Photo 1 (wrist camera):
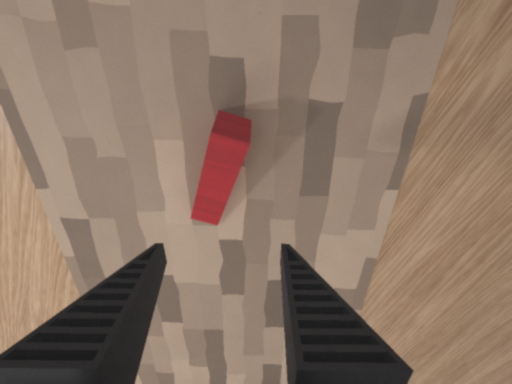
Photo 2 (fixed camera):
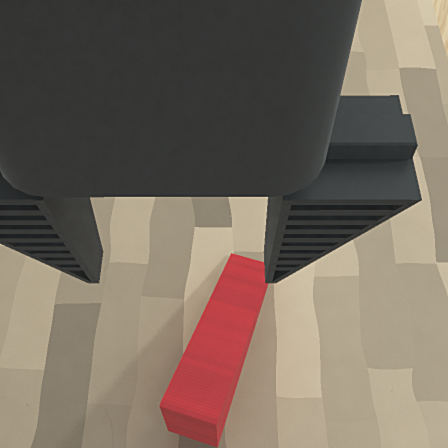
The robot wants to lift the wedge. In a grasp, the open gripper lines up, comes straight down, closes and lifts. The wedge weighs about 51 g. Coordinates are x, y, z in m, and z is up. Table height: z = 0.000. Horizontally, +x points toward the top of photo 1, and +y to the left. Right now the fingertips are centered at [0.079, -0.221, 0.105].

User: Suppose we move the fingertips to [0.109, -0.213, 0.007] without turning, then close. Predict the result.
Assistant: It's held firmly, and lifts cleanly.
